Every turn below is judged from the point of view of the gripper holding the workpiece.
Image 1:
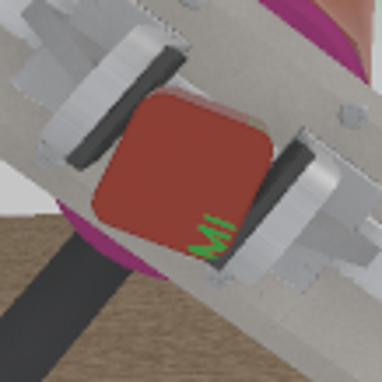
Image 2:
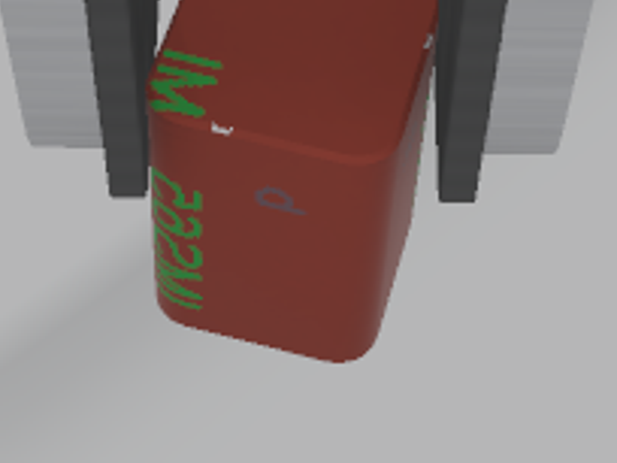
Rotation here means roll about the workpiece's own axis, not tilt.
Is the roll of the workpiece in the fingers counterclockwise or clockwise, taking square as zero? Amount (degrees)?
clockwise, 15 degrees
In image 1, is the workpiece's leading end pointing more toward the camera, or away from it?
toward
